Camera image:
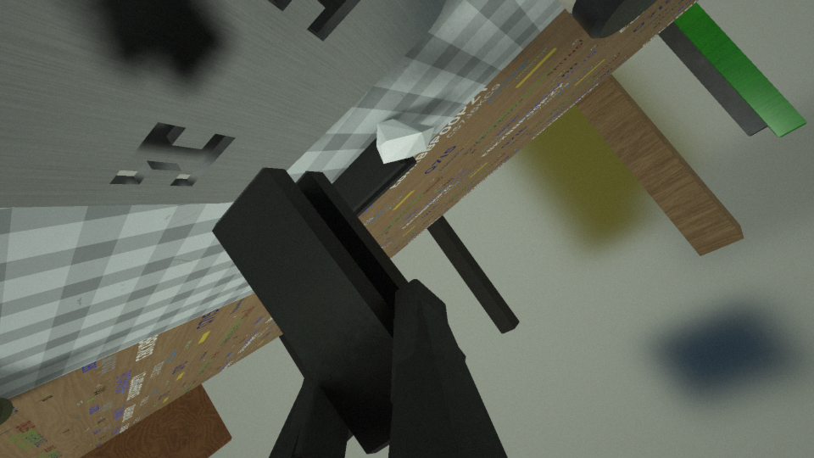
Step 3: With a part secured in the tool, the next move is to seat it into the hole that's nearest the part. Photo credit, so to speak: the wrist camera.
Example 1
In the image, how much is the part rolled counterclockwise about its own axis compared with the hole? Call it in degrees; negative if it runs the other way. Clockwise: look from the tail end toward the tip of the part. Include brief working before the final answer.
Across its tip, its midline runs from (247, 220) to (291, 169)
Matched to the hole, that would run from (246, 220) to (292, 169)
So it's rolled about 1° counterclockwise
So: 1
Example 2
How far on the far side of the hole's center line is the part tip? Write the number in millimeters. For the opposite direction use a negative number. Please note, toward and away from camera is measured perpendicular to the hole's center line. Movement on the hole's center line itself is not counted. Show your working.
Tip at (268, 196), hole at (177, 159)
Gap along the axis ≈ 24.6 mm
Pushed straight in, it lands at (222, 125)
Its miss has a component of 13.5 px closer to the camera
Scale that way ≈ 2.22 px/mm
Offset = 13.5 / 2.22 = 6.1 mm
So: -6.1
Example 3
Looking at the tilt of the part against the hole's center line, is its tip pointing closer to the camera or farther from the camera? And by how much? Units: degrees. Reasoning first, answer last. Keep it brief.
Tip at (268, 196)
50 mm back along its center line: (381, 349)
If it were straight, that would be at (372, 355)
The difference has a component of 1.1 px closer to the camera
At about 0.54 px/mm, that's 1.1 / 0.54 = 2.0 mm
Its tail end leans asin(2.0 / 50) = 2° that way, so its tip points farther from the camera
So: 2° farther
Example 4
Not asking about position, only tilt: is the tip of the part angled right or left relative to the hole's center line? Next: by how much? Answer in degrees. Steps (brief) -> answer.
Tip at (268, 196)
50 mm back along its center line: (381, 349)
If it were straight, that would be at (372, 355)
The difference has a component of 10.6 px right
At about 4.14 px/mm, that's 10.6 / 4.14 = 2.6 mm
Its tail end leans asin(2.6 / 50) = 3° that way, so its tip points left
So: 3° left
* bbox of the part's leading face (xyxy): [217, 168, 314, 222]
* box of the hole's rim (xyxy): [111, 124, 234, 186]
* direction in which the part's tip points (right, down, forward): [-0.62, -0.77, 0.15]
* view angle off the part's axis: 65°
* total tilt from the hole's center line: 4°
